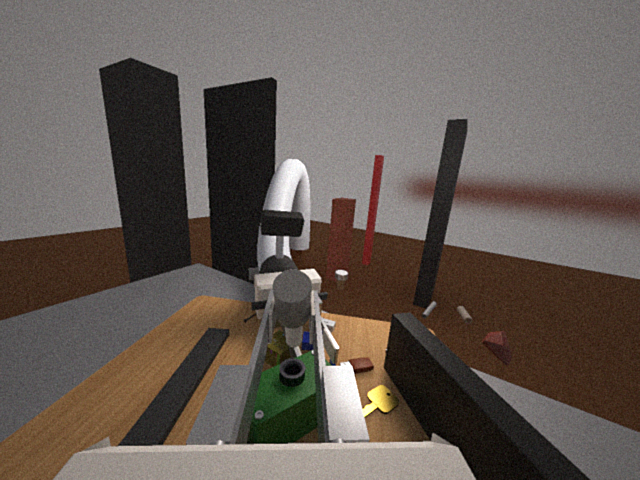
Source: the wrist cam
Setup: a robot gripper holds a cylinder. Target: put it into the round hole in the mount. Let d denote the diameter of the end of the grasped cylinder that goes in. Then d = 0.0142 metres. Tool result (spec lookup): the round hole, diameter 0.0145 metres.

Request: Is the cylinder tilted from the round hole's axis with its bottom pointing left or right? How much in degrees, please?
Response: 2° right
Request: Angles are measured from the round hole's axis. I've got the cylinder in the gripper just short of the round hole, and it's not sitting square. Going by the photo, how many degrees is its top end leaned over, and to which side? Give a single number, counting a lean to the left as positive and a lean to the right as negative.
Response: 2°
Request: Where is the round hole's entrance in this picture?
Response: (292, 367)
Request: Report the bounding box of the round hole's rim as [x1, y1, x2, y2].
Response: [284, 361, 300, 374]
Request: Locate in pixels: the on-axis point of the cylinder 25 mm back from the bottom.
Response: (293, 327)
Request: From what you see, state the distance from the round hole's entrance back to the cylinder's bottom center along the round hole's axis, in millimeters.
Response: 26.5
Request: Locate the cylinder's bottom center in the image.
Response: (294, 339)
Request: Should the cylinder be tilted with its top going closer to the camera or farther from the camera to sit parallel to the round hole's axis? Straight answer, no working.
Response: Farther
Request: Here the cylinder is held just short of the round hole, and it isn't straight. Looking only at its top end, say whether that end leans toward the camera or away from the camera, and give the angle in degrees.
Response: Toward the camera, 31°
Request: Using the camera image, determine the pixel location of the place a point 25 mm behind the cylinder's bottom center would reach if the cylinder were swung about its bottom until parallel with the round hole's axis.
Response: (295, 314)
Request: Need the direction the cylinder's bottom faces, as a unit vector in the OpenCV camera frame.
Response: [-0.07, 0.69, 0.72]
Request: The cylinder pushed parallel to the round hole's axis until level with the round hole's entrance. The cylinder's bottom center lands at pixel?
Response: (292, 363)
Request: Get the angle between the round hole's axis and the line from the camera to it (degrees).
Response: 47
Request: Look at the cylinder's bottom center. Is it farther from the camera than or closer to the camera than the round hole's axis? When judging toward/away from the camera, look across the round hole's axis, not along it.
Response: Farther
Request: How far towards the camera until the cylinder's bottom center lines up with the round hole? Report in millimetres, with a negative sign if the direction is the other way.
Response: 4.5
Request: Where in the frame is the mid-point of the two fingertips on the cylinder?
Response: (293, 302)
